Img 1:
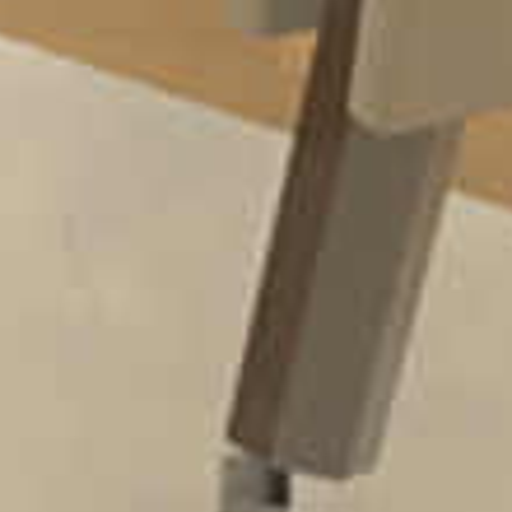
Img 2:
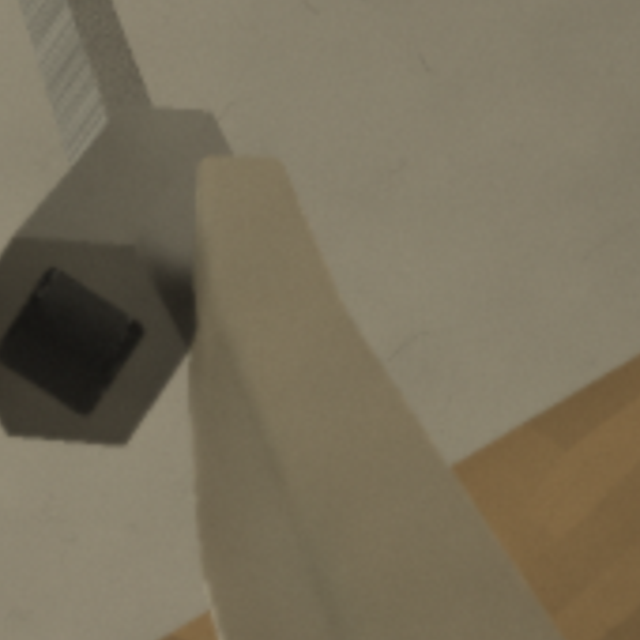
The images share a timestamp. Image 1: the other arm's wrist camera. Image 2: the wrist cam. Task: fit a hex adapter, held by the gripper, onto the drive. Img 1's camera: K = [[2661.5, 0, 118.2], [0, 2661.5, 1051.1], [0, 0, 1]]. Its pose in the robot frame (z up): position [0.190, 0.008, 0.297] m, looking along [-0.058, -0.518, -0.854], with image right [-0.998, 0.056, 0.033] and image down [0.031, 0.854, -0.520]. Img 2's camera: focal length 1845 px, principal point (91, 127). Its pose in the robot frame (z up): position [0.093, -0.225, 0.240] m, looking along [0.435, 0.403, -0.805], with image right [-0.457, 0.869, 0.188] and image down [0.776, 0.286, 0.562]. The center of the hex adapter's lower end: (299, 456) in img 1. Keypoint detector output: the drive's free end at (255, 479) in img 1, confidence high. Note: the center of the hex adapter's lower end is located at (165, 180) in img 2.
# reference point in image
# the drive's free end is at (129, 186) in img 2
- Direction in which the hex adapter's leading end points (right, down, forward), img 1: [-0.21, 0.86, 0.47]
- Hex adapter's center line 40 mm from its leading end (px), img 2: (81, 320)
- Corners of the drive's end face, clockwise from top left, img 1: (221, 452), (290, 455), (290, 507), (220, 504)
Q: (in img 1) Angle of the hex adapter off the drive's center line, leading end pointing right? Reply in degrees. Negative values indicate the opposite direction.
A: -7
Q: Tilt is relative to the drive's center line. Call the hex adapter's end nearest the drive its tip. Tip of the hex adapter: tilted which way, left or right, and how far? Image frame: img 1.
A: 7° to the left
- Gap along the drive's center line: 3.5 mm
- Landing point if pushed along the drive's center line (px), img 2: (155, 155)
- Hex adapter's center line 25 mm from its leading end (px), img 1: (369, 171)
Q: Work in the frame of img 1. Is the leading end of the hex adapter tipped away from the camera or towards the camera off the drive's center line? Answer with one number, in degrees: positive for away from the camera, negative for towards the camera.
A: -31
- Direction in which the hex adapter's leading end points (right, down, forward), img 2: [0.16, -0.18, 0.97]
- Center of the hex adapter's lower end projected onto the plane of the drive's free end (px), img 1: (295, 484)
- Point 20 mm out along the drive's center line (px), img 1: (274, 312)
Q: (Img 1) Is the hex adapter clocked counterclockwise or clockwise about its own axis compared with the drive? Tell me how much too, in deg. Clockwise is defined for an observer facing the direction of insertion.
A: Counterclockwise, 1°
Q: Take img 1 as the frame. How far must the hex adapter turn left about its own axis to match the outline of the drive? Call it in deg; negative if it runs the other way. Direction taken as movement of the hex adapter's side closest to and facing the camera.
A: 1
